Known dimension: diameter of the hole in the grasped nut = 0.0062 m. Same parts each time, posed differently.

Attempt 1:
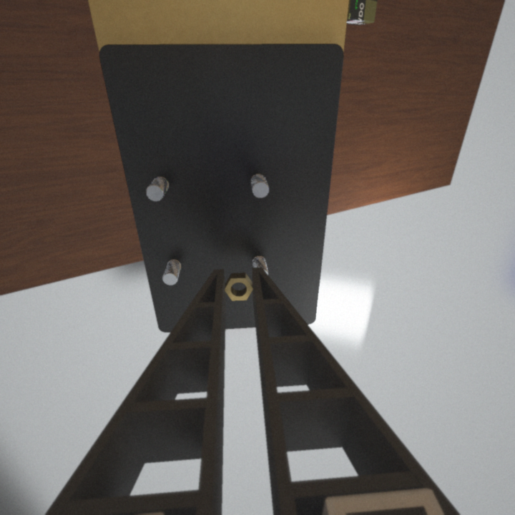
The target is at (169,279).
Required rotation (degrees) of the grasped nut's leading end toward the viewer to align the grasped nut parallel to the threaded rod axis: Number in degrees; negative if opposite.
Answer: 5

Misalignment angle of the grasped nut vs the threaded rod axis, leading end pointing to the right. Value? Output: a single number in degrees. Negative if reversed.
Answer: 3
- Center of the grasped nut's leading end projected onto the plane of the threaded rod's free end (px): (238,278)
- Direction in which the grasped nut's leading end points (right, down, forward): [-0.05, -0.40, 0.91]

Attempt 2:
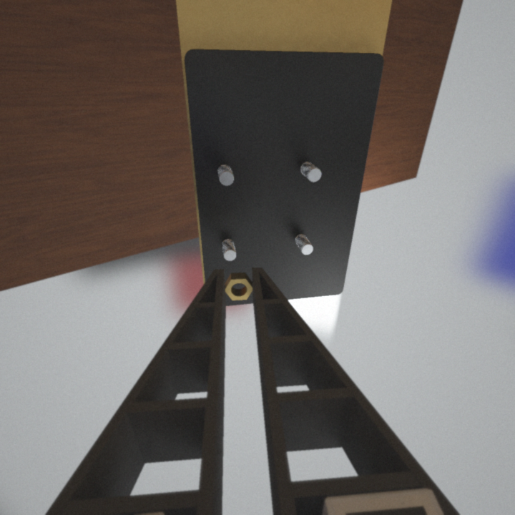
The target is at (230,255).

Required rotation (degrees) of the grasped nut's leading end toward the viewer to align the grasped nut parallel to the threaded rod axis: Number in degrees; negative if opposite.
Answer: 2

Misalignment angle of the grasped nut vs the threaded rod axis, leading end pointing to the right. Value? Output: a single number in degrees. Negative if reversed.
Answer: 5
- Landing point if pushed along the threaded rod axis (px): (232,255)
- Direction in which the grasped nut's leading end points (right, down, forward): [-0.08, -0.49, 0.87]

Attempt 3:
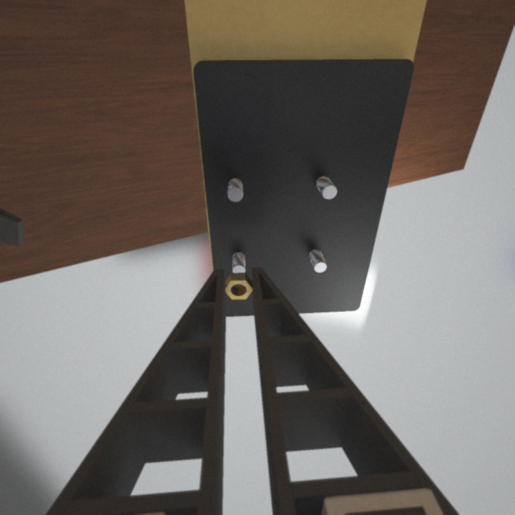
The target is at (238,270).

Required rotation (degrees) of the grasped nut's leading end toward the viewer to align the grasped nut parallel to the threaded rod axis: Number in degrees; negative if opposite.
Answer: -4

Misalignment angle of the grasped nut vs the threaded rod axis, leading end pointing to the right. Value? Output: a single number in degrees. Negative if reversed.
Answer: 1
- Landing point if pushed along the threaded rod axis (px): (238,261)
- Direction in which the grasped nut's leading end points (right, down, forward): [-0.04, -0.60, 0.80]

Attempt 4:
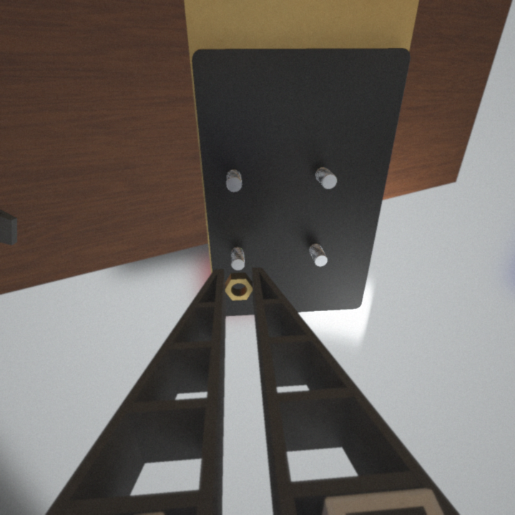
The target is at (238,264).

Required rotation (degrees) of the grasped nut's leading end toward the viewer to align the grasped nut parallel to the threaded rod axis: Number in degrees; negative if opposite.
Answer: 0

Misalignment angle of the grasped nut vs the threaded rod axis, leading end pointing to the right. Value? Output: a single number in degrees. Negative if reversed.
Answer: 0
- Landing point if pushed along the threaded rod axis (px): (238,264)
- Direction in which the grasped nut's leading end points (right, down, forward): [-0.07, -0.50, 0.86]

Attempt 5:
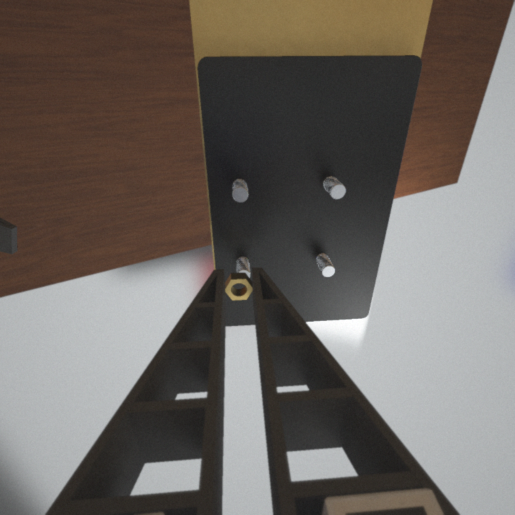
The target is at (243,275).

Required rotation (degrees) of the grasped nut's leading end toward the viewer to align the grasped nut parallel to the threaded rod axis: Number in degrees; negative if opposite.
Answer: 0

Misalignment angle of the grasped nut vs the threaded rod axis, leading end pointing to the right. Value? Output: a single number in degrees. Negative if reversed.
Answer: 0
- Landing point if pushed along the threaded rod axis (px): (238,271)
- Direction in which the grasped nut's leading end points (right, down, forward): [-0.07, -0.50, 0.86]

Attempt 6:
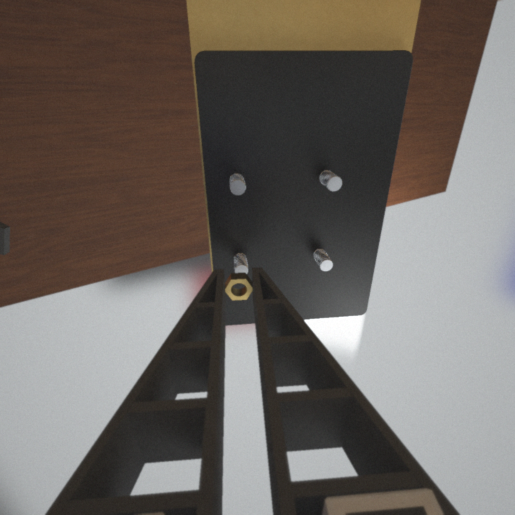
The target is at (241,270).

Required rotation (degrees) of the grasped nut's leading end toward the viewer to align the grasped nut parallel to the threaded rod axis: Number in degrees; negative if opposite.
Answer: -2

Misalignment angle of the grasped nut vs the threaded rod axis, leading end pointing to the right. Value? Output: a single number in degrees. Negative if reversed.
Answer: 2
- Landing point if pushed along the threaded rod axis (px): (237,271)
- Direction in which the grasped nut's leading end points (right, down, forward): [-0.07, -0.50, 0.86]

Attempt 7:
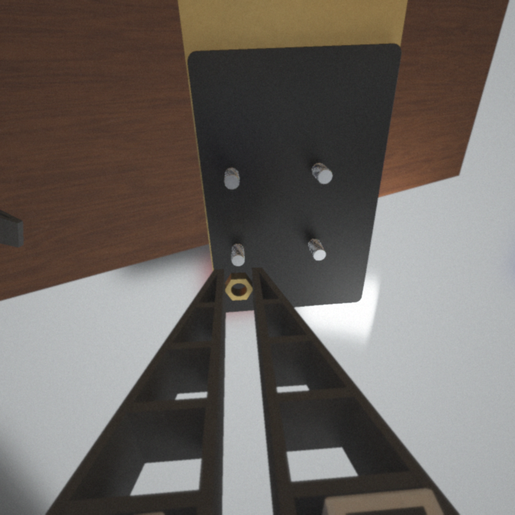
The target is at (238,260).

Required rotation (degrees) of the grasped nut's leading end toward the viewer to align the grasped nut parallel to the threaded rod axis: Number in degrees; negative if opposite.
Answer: 0

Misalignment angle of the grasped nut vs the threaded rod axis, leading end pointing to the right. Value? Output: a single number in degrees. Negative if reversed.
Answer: 0
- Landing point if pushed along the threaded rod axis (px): (237,260)
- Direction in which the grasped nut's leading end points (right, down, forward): [-0.07, -0.50, 0.86]

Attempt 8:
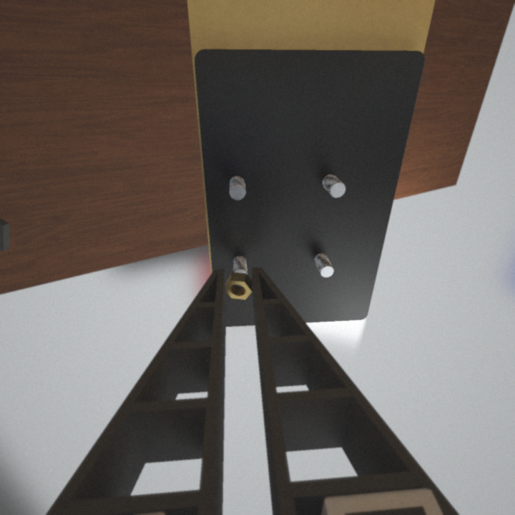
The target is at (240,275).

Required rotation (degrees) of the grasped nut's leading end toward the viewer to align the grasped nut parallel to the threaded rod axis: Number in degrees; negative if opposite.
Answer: -10

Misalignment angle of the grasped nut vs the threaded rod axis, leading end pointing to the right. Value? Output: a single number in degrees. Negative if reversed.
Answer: 13
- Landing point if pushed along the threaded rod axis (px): (240,272)
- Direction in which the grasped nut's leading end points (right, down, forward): [0.16, -0.64, 0.76]
